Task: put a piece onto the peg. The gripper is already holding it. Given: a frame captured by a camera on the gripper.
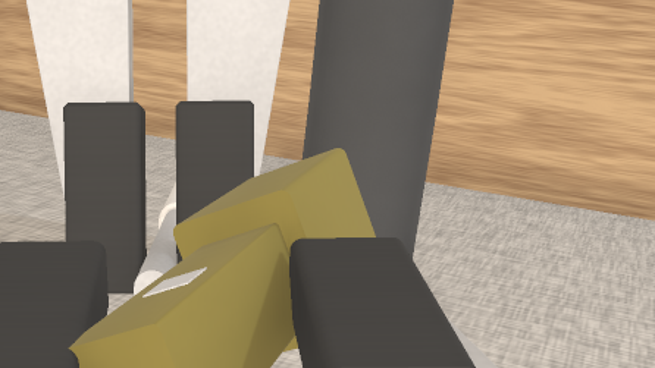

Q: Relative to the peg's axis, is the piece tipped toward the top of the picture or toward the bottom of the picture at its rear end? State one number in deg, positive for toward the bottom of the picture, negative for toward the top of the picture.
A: 3.9

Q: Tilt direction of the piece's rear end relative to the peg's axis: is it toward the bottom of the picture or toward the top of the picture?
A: down

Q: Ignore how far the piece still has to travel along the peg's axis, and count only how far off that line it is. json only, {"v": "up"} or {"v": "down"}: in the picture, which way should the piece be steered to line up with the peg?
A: {"v": "down"}

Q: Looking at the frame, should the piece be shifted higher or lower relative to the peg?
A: Lower

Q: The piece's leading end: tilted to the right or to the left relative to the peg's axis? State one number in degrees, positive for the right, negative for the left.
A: 18.4

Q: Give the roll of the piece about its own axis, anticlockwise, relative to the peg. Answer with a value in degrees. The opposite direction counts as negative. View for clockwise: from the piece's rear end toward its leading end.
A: 21.1

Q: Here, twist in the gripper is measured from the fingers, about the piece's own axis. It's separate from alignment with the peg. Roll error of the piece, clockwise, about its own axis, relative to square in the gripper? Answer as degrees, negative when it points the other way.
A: -22.1
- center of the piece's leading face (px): (315, 223)
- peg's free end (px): (152, 297)
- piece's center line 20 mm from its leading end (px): (262, 273)
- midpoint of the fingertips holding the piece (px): (198, 275)
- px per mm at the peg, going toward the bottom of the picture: 8.0
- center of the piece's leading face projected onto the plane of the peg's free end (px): (313, 219)
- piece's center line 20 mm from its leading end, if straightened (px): (330, 263)
